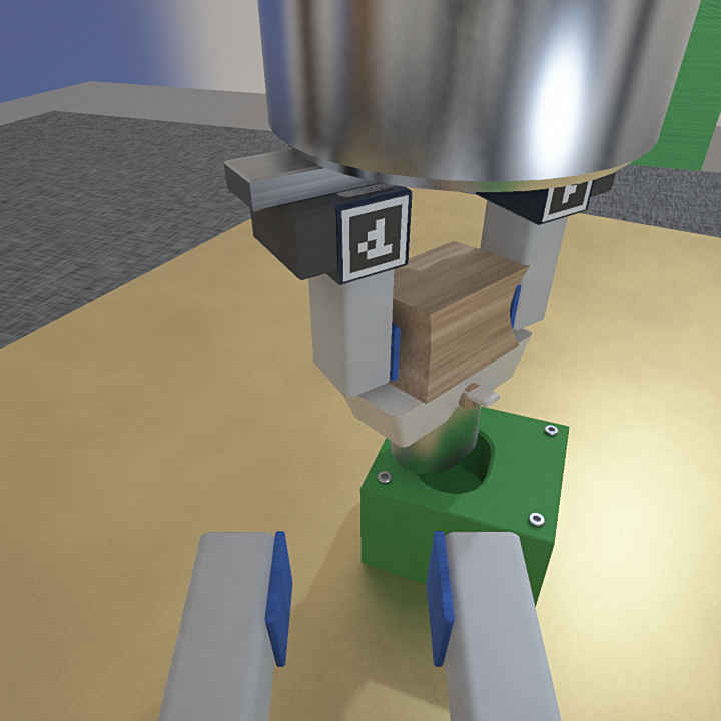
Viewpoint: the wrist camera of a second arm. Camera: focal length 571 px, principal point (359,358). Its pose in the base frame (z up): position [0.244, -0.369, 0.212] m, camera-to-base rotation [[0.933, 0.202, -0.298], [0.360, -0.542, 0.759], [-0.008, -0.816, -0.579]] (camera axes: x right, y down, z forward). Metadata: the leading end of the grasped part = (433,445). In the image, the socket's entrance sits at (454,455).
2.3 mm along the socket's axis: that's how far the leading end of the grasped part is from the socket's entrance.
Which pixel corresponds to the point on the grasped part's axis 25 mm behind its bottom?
(437,377)
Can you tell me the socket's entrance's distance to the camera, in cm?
18.1 cm
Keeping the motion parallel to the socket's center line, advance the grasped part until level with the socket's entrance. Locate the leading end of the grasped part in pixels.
(433,450)
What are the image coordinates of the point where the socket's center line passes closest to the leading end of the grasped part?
(454,449)
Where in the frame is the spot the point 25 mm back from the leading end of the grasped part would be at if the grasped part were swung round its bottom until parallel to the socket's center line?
(439,381)
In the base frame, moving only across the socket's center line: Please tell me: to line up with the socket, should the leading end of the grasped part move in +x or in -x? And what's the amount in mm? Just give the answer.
6.6 mm +x
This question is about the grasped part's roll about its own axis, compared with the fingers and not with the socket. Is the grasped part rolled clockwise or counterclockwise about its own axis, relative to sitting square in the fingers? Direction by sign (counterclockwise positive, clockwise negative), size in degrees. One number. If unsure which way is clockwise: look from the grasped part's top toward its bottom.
+11
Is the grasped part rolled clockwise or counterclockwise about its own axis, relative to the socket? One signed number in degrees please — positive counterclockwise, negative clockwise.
-26
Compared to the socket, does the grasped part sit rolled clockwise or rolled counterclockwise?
clockwise
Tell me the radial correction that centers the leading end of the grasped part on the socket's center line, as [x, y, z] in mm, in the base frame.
[6.6, 0.3, 0.0]
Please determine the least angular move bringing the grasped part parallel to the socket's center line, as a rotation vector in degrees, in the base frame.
[3, 2, 0]
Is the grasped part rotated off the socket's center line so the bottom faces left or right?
right
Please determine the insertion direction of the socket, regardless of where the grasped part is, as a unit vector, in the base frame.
[0.00, 0.00, -1.00]
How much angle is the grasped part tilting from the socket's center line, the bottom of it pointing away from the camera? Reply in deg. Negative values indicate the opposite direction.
-3
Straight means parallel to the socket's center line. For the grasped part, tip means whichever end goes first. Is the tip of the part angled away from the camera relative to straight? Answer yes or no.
no
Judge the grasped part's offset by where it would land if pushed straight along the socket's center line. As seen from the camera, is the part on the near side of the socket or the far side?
far
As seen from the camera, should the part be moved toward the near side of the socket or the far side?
near
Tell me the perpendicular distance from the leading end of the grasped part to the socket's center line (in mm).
6.6
